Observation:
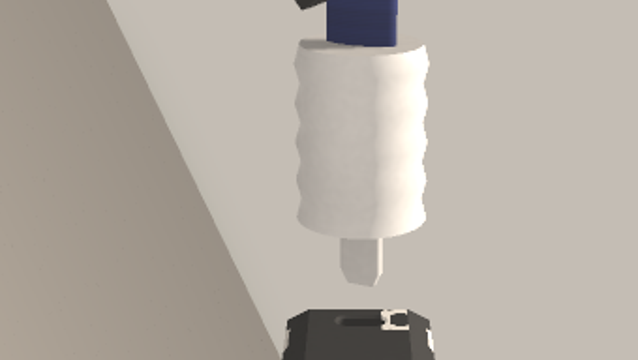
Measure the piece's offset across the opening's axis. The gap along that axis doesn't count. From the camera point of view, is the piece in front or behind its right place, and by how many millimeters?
In front, 1.3 mm

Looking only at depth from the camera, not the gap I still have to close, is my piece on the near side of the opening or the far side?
It's on the near side.

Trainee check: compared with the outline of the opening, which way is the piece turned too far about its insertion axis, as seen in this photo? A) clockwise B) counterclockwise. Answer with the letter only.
A
